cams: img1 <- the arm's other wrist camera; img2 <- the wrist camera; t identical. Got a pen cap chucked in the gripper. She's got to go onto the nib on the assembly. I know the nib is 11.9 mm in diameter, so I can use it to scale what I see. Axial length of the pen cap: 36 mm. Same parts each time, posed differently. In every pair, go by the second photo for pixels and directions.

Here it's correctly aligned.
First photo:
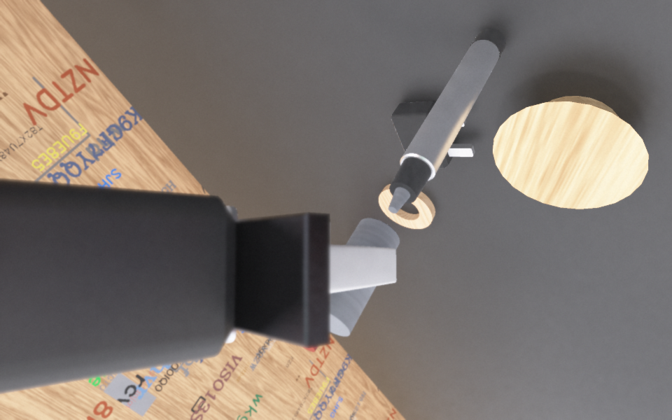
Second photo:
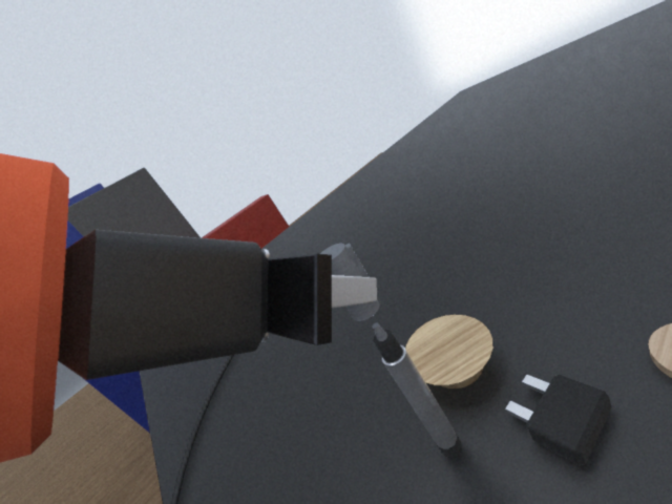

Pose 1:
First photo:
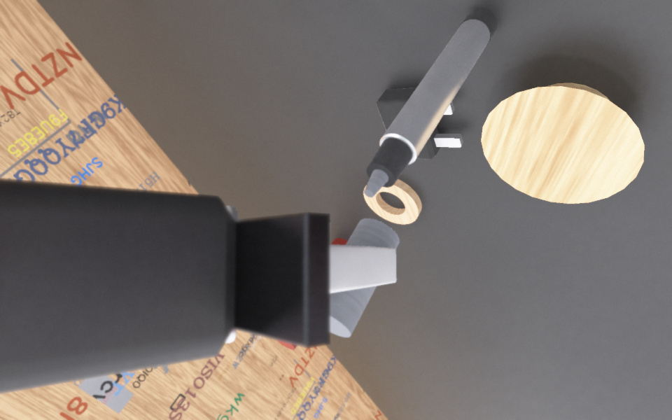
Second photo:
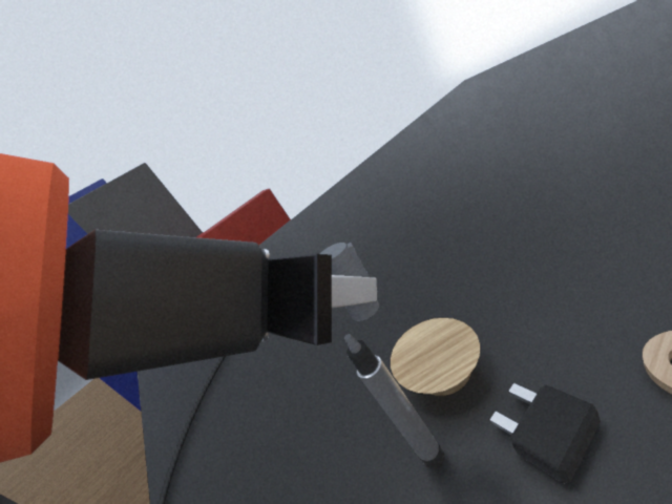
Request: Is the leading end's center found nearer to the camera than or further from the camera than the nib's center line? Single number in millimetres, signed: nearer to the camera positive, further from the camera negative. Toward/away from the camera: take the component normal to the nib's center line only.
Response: -4.6
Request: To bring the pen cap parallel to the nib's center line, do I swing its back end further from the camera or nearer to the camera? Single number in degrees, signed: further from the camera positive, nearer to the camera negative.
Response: -1.0
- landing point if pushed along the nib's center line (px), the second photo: [368, 315]

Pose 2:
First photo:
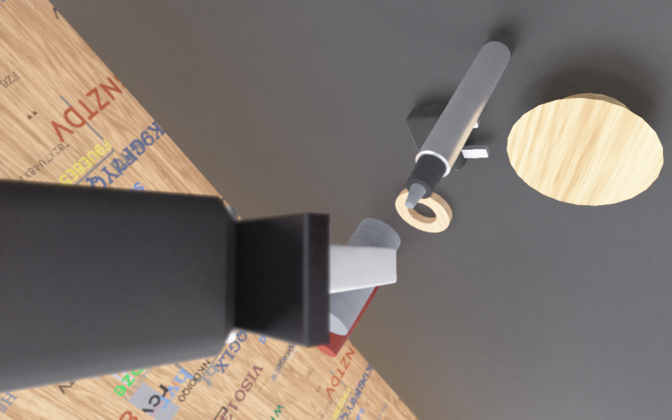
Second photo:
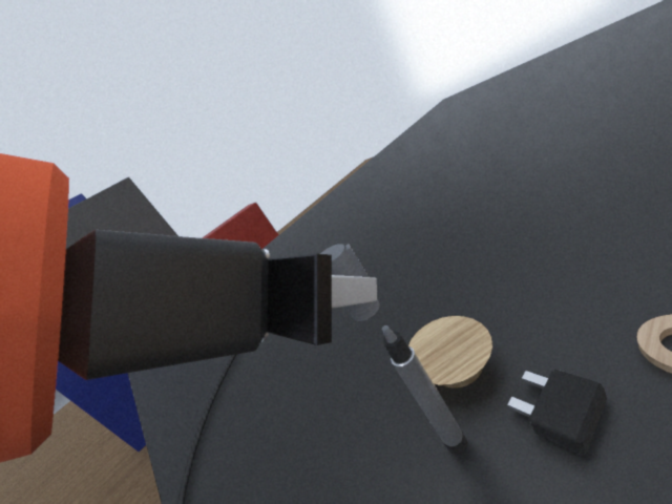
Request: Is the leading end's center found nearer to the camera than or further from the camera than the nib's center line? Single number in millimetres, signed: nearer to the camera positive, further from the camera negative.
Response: 3.0
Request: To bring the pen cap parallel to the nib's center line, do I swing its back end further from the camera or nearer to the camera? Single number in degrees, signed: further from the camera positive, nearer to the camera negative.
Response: 1.5
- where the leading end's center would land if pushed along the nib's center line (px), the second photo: [381, 334]

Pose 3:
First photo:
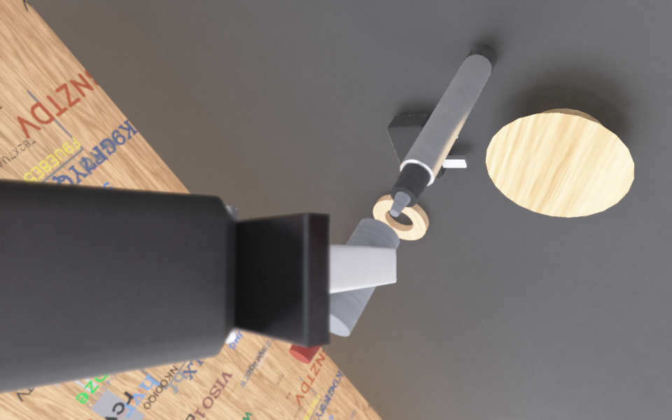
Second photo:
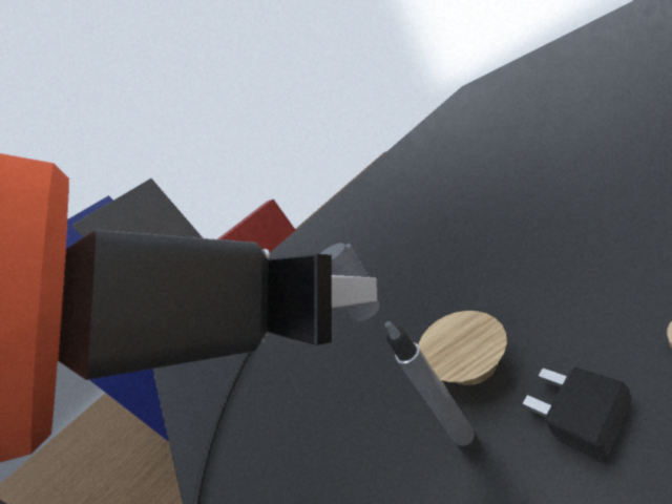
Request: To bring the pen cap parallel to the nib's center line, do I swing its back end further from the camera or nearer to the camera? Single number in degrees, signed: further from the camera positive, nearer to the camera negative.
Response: 1.0
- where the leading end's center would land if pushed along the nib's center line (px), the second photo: [379, 329]
